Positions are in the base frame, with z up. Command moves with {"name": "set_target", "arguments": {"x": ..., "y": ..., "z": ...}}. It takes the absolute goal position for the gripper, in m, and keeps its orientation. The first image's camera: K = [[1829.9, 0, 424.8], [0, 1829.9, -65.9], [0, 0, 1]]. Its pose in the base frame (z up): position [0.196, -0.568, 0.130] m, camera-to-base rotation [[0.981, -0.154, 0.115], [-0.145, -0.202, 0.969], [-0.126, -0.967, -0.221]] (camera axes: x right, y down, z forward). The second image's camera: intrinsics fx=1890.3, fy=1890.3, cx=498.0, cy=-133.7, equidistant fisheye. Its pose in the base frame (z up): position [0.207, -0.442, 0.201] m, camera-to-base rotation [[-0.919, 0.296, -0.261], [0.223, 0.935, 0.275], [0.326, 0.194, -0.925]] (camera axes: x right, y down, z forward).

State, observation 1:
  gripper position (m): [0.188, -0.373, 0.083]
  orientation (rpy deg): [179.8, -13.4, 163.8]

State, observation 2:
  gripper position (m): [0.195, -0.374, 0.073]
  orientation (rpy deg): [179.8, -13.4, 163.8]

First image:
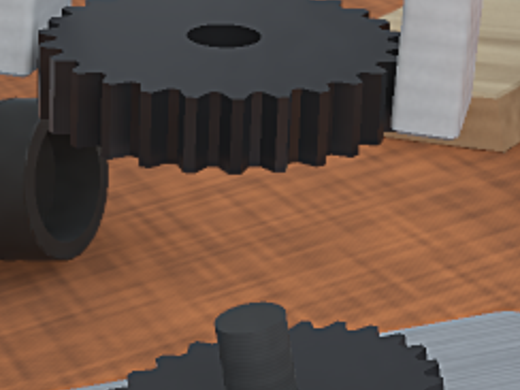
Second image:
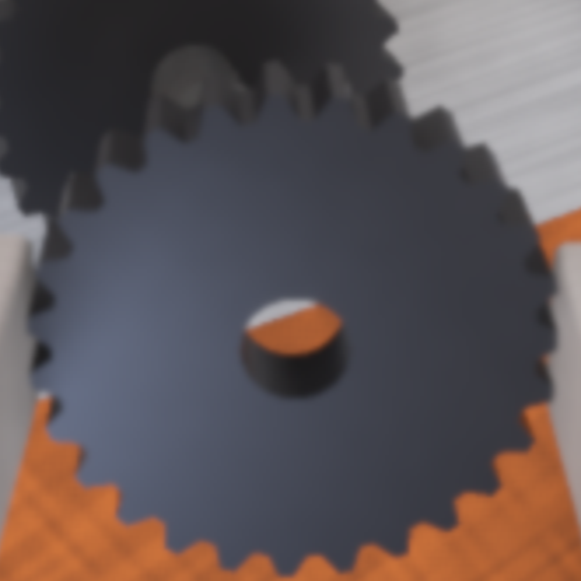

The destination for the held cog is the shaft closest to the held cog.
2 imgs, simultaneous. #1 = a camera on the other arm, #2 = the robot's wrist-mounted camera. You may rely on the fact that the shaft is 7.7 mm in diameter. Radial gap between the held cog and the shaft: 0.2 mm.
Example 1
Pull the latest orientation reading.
[179.8, -13.4, 163.8]
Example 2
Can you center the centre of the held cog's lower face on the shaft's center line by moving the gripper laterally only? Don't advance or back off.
{"name": "set_target", "arguments": {"x": 0.195, "y": -0.382, "z": 0.073}}
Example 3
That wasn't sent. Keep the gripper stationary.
{"name": "set_target", "arguments": {"x": 0.195, "y": -0.374, "z": 0.073}}
